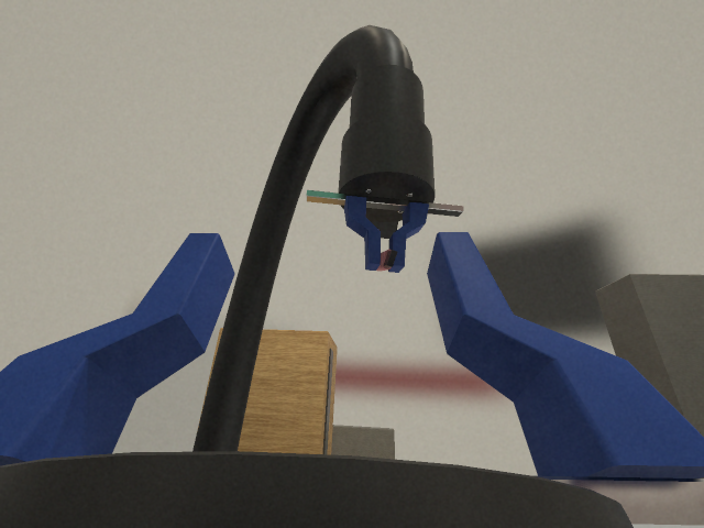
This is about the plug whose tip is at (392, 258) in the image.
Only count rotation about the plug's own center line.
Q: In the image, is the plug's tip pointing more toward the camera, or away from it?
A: Toward
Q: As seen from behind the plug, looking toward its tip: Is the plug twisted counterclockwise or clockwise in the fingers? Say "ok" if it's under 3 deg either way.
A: Counterclockwise
